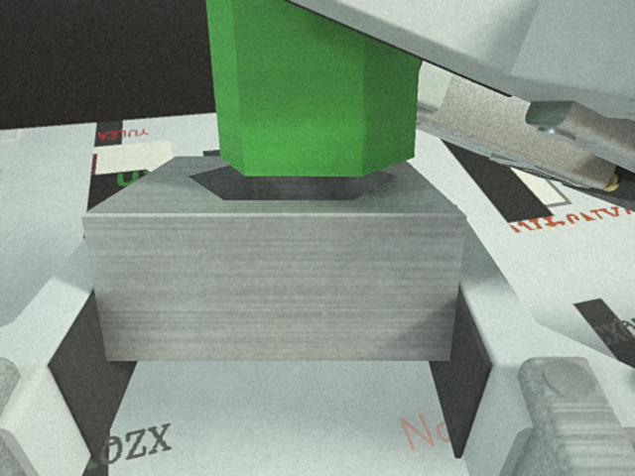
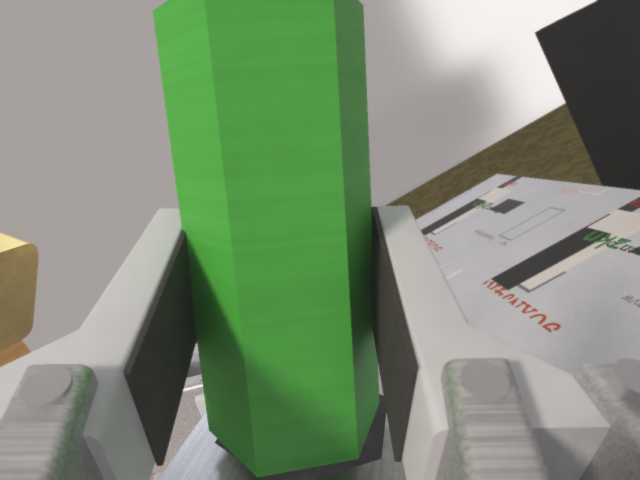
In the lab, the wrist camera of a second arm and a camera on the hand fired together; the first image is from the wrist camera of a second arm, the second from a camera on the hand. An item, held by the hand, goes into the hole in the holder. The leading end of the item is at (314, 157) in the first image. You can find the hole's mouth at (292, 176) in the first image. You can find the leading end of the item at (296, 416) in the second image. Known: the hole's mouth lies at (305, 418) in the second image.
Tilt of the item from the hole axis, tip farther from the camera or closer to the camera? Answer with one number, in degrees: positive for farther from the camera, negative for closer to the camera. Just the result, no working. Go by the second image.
-1
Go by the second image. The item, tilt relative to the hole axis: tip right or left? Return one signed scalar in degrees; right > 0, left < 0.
0
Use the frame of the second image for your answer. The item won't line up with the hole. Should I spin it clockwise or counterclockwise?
Spin it 7° counterclockwise.
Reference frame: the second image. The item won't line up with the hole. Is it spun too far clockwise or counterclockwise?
It's spun 7° too far clockwise.
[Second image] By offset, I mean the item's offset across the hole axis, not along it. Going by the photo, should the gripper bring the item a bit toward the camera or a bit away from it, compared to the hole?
A bit away from the camera, 3.3 mm.
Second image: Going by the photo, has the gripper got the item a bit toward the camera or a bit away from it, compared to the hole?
A bit toward the camera, 3.3 mm.
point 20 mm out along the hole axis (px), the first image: (291, 45)
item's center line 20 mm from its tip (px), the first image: (311, 21)
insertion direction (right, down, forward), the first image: [0.00, 0.94, 0.34]
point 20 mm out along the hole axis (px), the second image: (297, 323)
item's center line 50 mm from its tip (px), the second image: (272, 137)
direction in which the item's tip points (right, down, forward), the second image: [0.07, 0.97, 0.22]
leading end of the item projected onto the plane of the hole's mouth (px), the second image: (298, 431)
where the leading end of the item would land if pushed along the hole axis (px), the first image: (314, 177)
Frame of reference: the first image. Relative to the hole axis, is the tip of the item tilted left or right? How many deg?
right, 1 degree
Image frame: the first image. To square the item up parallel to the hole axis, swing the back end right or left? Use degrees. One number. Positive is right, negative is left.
1
